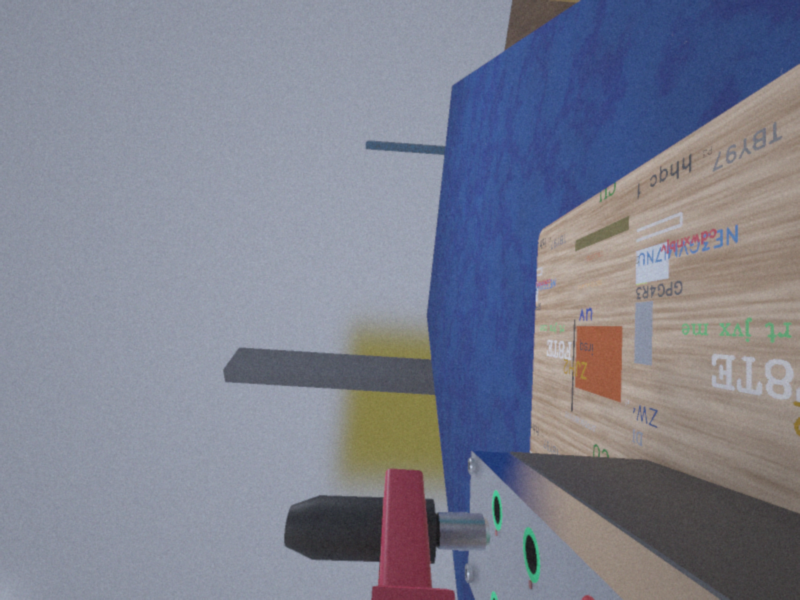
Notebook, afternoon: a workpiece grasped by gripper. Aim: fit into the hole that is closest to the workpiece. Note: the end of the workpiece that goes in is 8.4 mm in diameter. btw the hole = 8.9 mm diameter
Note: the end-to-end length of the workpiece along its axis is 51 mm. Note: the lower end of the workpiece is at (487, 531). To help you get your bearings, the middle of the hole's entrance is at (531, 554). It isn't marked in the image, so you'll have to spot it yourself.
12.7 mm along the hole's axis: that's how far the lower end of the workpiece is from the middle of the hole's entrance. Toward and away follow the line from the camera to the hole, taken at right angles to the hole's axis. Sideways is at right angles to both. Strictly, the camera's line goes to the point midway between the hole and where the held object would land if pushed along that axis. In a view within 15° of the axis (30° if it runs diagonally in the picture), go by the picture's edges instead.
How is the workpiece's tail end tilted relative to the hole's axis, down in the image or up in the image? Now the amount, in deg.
1° down
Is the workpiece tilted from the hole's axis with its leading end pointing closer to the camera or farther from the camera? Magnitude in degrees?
1° closer
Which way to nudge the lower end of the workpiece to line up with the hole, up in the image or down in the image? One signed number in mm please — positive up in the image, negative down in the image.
-4
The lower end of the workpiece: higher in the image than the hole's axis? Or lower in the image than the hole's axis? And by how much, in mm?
4 mm higher
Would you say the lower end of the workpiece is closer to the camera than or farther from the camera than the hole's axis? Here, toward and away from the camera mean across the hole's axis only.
closer
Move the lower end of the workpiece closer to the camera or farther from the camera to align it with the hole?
farther
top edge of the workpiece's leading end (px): (486, 518)
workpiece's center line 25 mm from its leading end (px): (390, 528)
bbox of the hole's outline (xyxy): [525, 534, 537, 574]
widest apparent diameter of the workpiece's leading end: 26 px
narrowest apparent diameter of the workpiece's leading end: 5 px
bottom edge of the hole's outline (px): (533, 574)
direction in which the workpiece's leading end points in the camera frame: [1.00, 0.04, 0.01]
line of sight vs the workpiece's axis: 77°
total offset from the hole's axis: 7 mm
